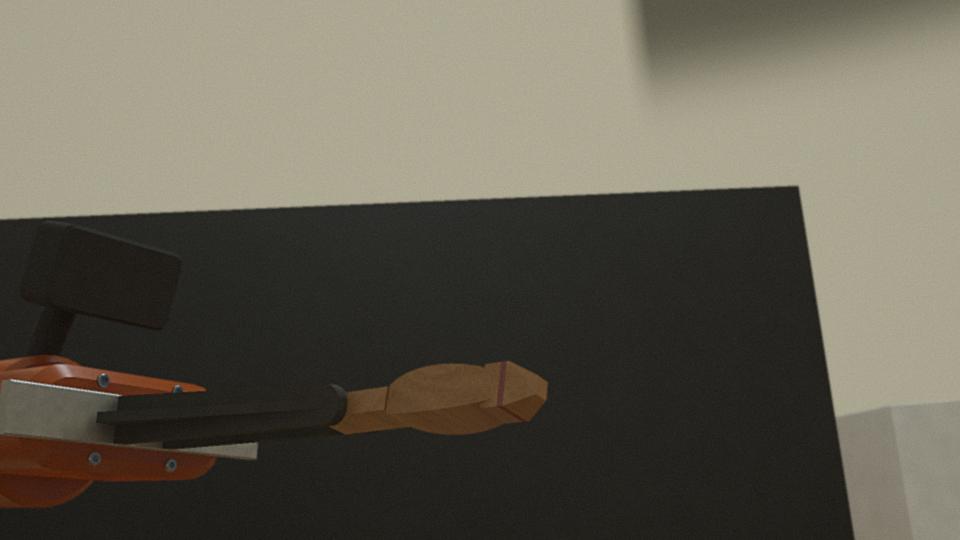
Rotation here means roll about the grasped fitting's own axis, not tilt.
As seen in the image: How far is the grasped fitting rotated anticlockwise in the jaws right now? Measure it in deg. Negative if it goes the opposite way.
-13
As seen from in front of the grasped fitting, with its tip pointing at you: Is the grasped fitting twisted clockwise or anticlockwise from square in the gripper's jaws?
clockwise
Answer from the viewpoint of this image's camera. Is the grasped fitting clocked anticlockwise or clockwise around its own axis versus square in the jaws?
clockwise
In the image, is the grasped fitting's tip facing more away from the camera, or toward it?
toward
